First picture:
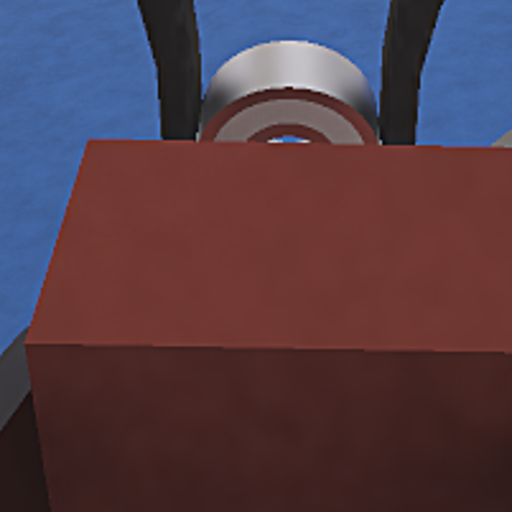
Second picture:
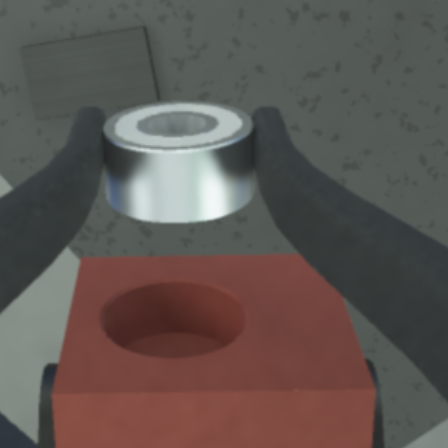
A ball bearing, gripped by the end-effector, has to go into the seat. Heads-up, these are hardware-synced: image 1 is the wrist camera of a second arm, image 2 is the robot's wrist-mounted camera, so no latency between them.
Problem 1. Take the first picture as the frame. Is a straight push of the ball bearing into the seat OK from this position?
No. Move the ball bearing 1 mm to the left and 1 mm away from the viewer. Then guide it straight in.
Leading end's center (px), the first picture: (288, 165)
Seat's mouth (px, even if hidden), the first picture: (267, 299)
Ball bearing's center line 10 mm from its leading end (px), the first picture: (289, 122)
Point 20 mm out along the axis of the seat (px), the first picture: (275, 193)
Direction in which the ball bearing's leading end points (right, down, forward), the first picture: [0.02, 0.53, -0.85]
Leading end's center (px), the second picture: (180, 190)
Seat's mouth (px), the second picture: (173, 314)
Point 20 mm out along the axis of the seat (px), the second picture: (171, 211)
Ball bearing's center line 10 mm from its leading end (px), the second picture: (177, 133)
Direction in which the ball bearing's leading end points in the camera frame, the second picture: [0.04, 0.95, 0.32]
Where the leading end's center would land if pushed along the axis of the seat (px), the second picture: (182, 318)
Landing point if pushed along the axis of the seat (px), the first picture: (280, 292)
